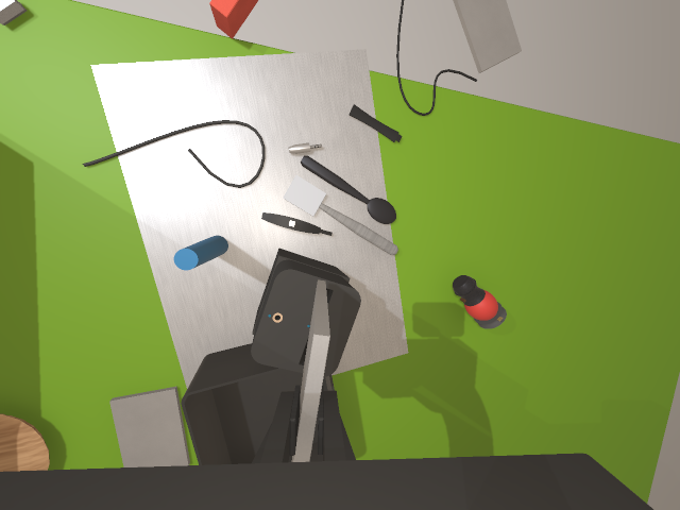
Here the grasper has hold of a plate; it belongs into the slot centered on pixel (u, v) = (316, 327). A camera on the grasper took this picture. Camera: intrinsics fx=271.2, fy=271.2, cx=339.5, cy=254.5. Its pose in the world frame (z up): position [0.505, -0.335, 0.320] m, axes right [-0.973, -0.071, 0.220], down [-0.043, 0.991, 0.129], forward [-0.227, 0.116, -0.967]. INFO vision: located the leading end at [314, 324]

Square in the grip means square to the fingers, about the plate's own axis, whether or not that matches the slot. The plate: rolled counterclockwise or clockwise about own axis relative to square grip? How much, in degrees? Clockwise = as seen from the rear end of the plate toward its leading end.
8° clockwise
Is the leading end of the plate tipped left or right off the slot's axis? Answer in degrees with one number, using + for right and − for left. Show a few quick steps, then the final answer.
Leading end at [314, 324]
50 mm back along its center line: [312, 357]
If it were straight, that would be at [326, 359]
The difference has a component of 13.0 px left
At about 1.94 px/mm, that's 13.0 / 1.94 = 6.7 mm
Its rear end leans asin(6.7 / 50) = 8° that way, so its leading end points right
=> 8
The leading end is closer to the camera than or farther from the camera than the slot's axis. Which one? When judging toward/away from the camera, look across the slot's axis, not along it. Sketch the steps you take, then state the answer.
Leading end at [314, 324], slot at [316, 327]
Gap along the axis ≈ 19.3 mm
Pushed straight in, it lands at [311, 314]
Its miss has a component of 13.7 px closer to the camera
Scale that way ≈ 1.21 px/mm
Offset = 13.7 / 1.21 = 11.3 mm
=> closer
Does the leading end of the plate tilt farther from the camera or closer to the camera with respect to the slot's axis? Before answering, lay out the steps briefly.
Leading end at [314, 324]
50 mm back along its center line: [312, 357]
If it were straight, that would be at [326, 359]
The difference has a component of 7.3 px closer to the camera
At about 1.74 px/mm, that's 7.3 / 1.74 = 4.2 mm
Its rear end leans asin(4.2 / 50) = 5° that way, so its leading end points farther from the camera
=> farther
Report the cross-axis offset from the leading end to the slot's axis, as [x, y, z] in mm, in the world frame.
[-4.3, 10.5, 0.0]
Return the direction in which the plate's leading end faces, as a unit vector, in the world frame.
[-0.16, 0.03, -0.99]
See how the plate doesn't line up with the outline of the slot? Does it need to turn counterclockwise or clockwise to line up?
clockwise
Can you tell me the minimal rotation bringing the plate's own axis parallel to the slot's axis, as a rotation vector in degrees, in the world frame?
[-2, -9, 0]
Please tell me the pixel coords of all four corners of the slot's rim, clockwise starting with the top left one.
[326, 288], [333, 290], [306, 366], [298, 364]
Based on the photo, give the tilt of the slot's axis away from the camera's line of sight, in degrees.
24
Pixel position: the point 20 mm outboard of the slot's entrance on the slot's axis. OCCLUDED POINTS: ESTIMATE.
[319, 338]
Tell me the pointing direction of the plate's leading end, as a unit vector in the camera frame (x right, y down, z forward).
[-0.07, -0.09, 0.99]
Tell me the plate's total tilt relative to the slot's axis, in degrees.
9
